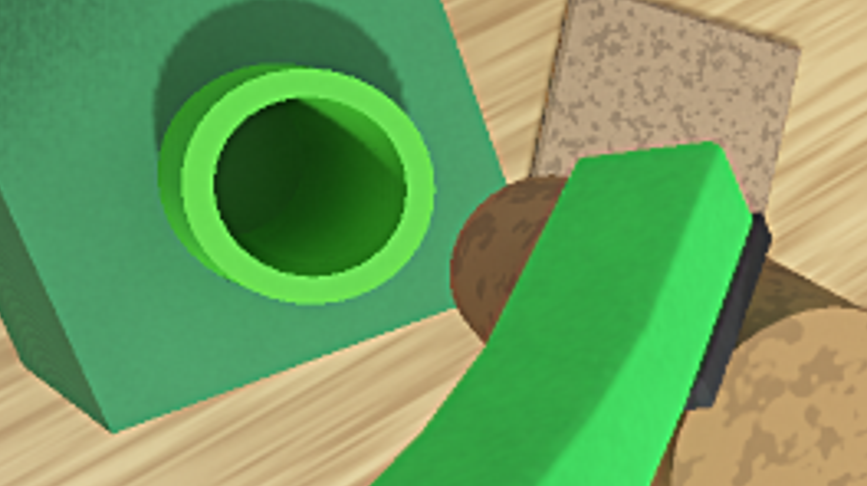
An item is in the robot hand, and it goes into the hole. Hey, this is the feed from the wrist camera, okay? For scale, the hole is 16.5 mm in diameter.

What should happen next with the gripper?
Swing the item's tail end 10° toward the top of the picture and 10° to the near side, pivoting on its tip. Move the item 5.1 mm to the far side. Then push it straight in.
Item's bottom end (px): (540, 262)
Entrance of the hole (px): (313, 187)
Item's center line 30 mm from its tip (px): (788, 433)
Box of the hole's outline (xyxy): [213, 97, 406, 276]
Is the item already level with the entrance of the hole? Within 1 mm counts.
No
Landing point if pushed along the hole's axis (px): (253, 171)
